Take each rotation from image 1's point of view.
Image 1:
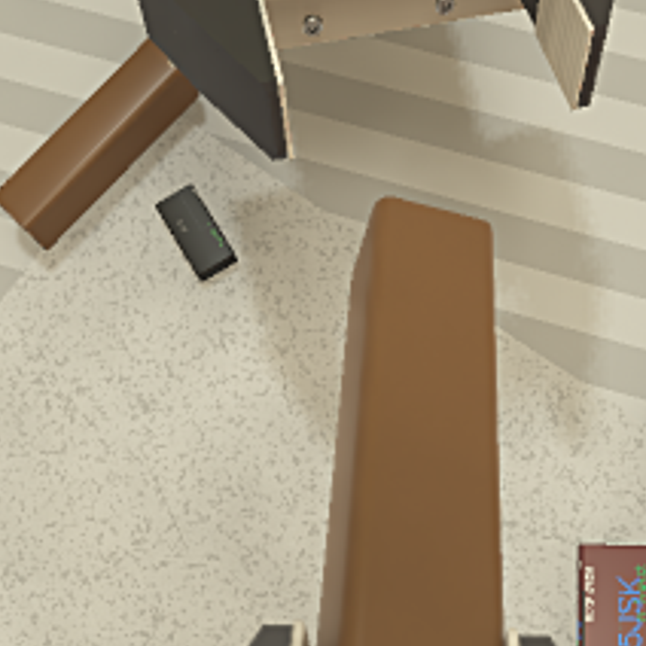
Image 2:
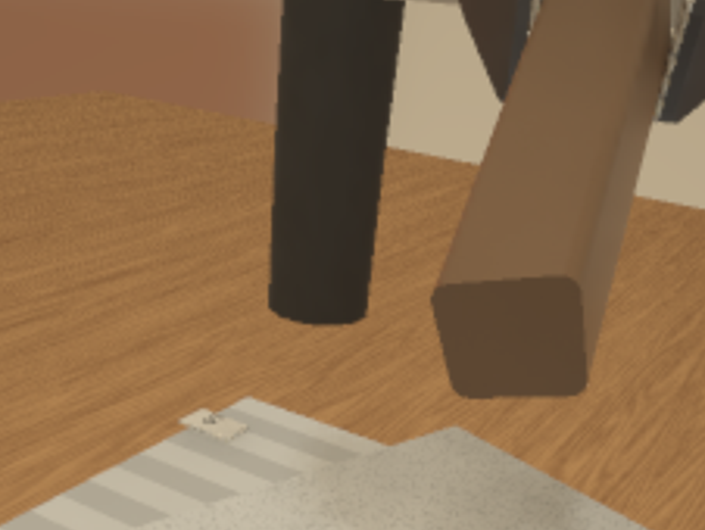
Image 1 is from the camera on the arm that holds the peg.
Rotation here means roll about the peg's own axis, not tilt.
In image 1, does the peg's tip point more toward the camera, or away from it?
Away

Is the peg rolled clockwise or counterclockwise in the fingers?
Clockwise

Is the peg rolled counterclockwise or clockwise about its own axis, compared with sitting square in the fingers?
Clockwise
